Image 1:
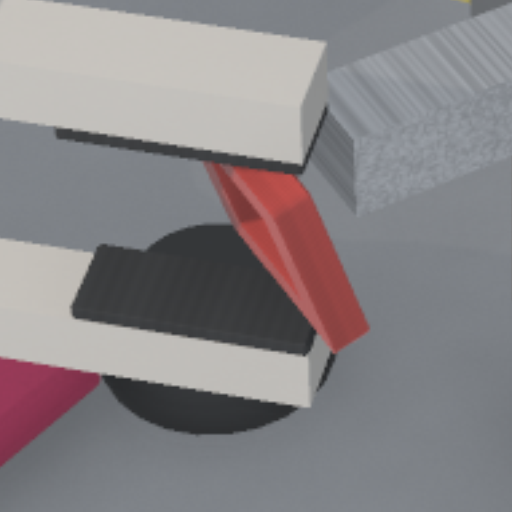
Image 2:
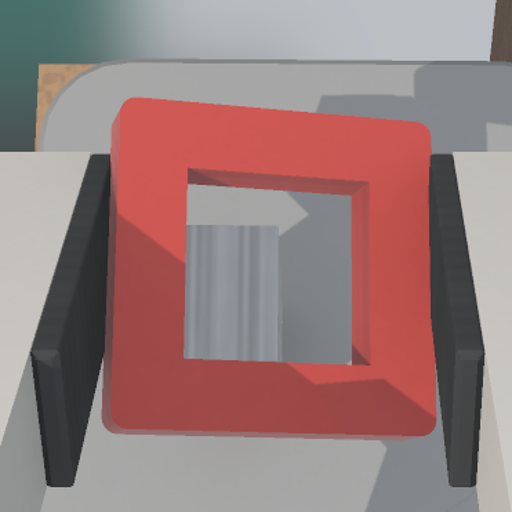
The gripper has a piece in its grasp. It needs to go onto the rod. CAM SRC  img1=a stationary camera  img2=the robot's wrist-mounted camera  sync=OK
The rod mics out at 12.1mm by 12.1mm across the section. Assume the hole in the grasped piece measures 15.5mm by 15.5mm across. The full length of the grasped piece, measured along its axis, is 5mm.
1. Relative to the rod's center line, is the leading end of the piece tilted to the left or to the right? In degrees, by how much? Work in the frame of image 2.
15.4° left
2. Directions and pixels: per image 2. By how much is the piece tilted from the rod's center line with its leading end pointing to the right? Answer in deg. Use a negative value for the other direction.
-15.4
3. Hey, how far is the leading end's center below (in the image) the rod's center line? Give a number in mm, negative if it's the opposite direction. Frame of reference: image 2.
0
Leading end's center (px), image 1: [288, 198]
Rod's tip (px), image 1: [330, 149]
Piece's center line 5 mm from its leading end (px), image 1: [252, 221]
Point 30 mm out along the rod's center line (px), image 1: [99, 238]
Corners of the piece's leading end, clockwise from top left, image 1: [202, 62], [311, 193], [373, 334], [267, 203]
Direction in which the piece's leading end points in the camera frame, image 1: [0.83, -0.53, 0.18]
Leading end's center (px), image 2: [264, 278]
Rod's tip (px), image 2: [209, 292]
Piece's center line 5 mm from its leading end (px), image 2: [279, 267]
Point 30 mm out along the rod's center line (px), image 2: [184, 217]
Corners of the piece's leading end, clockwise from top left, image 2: [111, 113], [411, 138], [415, 441], [100, 434]
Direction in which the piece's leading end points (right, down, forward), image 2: [-0.29, 0.22, 0.93]
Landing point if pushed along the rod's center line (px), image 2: [265, 290]
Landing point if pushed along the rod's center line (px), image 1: [332, 181]
